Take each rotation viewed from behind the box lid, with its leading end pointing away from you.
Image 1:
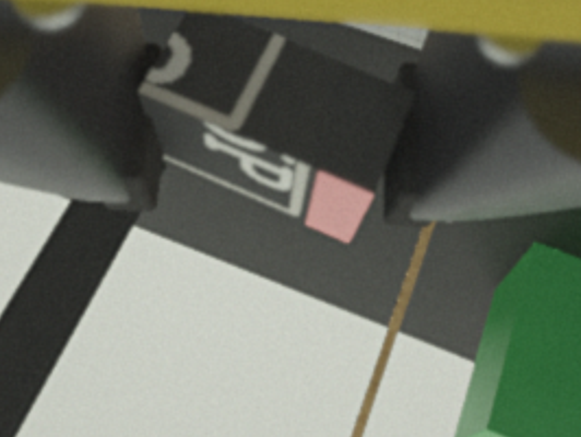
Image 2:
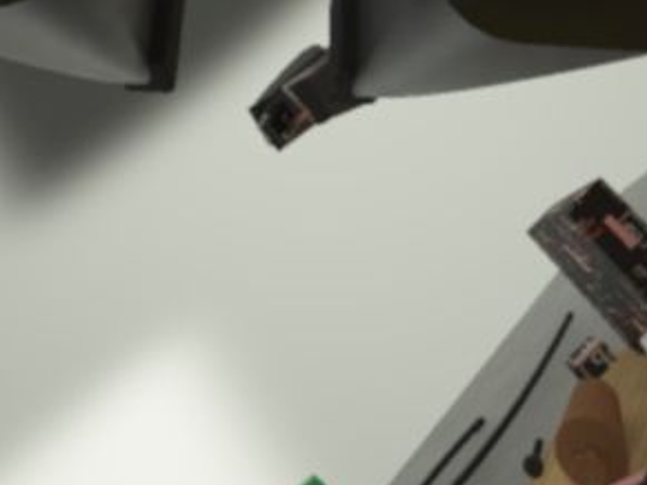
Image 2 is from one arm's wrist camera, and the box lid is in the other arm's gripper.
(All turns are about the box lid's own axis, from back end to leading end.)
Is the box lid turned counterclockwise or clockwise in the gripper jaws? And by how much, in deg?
clockwise, 21 degrees
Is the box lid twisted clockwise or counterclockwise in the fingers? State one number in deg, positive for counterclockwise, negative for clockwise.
-21
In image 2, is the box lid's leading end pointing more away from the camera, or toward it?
toward
